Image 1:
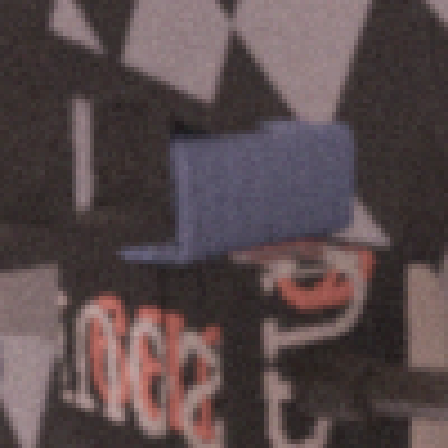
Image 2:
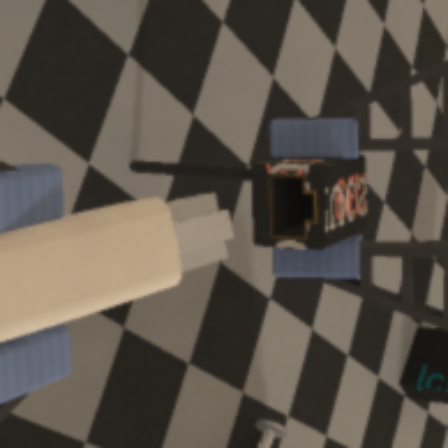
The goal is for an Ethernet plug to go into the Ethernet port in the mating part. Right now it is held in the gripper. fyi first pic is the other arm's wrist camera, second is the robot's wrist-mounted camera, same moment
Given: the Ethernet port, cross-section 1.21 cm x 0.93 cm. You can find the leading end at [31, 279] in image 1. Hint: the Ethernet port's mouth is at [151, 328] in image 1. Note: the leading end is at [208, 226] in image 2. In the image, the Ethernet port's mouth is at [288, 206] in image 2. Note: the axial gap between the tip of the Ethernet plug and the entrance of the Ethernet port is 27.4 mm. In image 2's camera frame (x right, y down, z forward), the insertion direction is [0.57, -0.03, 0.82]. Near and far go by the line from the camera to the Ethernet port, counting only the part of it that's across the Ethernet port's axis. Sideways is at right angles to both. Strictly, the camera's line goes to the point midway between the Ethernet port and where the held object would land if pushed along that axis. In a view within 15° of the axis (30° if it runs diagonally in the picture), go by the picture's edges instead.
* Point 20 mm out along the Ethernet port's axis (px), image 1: [41, 294]
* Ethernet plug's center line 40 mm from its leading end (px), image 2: [33, 275]
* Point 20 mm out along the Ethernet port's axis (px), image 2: [241, 221]
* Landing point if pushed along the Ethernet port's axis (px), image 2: [276, 205]
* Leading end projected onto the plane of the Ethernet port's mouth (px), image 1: [179, 323]

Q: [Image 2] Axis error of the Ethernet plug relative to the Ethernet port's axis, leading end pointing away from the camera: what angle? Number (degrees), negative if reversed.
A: -10

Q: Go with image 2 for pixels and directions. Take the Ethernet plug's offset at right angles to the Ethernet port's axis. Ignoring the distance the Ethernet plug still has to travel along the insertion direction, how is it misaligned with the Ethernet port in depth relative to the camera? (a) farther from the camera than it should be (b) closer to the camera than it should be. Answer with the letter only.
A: a

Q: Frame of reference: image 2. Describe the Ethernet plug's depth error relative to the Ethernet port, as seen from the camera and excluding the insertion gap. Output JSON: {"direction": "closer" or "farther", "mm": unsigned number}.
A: {"direction": "farther", "mm": 2.5}

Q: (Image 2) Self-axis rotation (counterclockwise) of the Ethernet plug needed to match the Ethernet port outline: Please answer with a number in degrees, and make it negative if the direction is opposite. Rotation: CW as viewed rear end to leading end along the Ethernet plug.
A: -11

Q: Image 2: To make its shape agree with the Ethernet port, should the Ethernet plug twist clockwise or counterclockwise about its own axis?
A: Clockwise

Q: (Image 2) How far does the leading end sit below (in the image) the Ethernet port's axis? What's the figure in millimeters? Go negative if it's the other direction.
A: -0.9

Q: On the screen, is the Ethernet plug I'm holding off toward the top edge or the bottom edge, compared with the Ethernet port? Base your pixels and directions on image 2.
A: top

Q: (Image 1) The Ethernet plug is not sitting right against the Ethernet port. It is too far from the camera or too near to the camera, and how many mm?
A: Too far from the camera, by 2.4 mm.
